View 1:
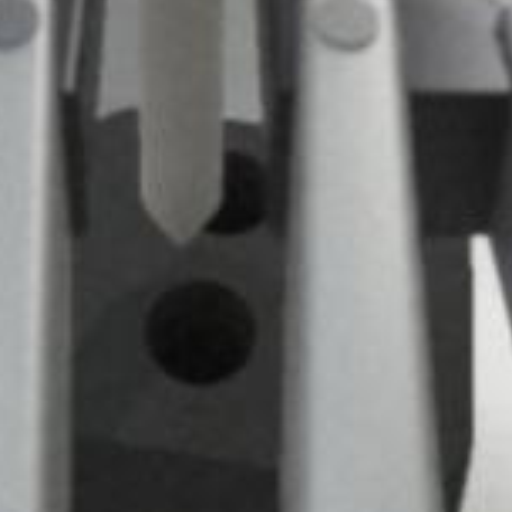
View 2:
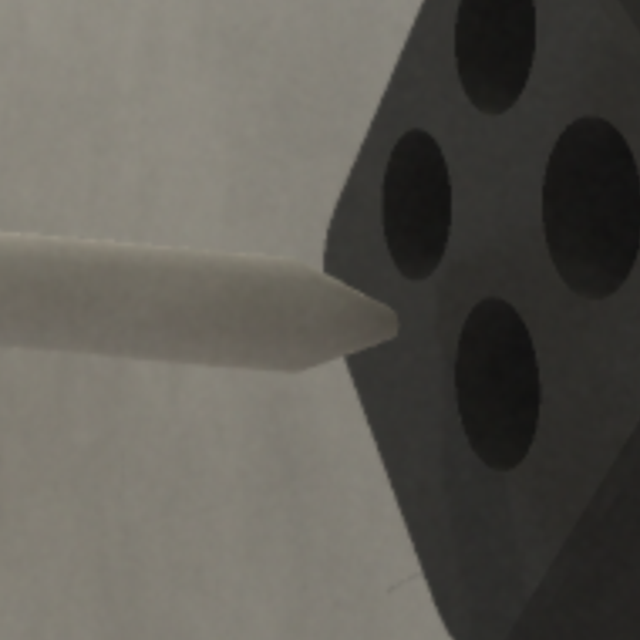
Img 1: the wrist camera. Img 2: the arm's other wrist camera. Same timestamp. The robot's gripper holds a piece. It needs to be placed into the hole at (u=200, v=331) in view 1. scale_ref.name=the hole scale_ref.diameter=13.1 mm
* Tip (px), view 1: (181, 237)
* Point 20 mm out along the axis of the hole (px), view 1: (201, 220)
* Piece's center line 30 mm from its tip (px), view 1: (181, 61)
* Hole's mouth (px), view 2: (495, 383)
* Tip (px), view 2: (392, 324)
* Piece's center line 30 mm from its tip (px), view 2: (36, 292)
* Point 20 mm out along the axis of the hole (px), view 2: (243, 361)
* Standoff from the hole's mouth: 4.1 mm
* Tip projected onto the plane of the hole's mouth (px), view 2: (440, 328)
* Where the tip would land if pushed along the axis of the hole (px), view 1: (181, 258)
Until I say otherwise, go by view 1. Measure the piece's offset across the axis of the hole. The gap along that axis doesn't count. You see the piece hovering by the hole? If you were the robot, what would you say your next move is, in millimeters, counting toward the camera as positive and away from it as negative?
+9.4 mm
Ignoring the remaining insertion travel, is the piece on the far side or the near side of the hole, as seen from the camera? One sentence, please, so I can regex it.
It is on the far side.
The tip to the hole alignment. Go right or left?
Right
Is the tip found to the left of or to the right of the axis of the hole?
Left
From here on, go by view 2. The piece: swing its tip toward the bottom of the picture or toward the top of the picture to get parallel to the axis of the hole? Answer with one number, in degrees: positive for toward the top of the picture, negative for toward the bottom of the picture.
0
